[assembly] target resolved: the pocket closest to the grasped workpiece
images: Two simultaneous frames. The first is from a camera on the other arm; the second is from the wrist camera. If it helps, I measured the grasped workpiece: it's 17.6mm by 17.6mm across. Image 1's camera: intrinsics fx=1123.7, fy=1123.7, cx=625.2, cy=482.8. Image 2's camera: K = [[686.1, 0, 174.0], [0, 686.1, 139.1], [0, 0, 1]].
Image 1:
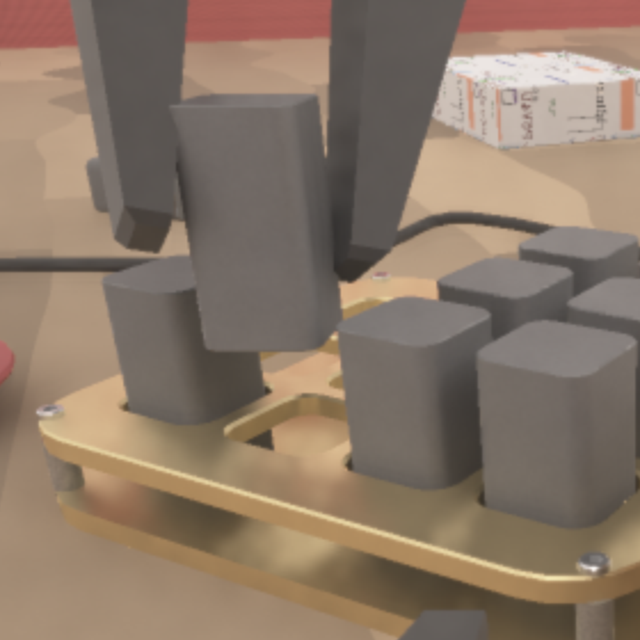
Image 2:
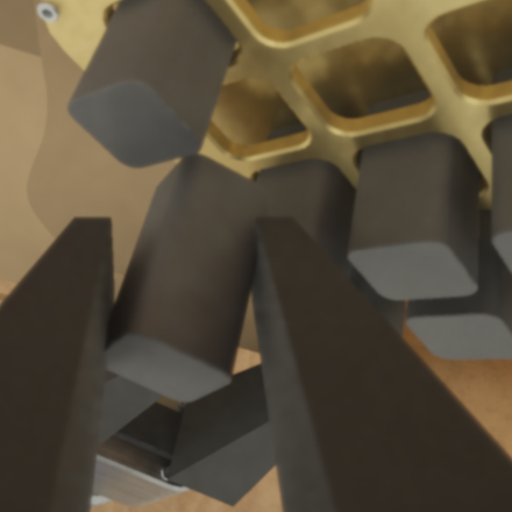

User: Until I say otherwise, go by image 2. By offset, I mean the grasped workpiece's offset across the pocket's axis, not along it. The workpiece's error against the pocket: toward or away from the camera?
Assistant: Away

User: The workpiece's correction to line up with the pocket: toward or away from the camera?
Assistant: Toward

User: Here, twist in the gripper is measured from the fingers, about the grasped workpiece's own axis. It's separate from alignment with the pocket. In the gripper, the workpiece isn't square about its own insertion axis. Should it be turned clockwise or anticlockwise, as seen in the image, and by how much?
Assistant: anticlockwise, 26°

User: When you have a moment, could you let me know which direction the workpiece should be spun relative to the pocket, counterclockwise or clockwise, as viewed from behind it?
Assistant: Clockwise

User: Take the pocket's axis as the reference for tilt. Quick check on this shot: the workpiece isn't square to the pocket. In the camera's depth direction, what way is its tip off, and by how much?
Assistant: Away from the camera, 3°

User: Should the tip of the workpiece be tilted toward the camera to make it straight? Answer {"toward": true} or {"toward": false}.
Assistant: {"toward": true}

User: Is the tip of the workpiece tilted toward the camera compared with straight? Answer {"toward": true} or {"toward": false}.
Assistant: {"toward": false}

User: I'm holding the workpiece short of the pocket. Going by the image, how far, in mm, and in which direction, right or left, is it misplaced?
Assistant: 2.4 mm, left

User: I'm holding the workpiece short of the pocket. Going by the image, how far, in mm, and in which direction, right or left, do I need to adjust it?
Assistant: 2.4 mm, right
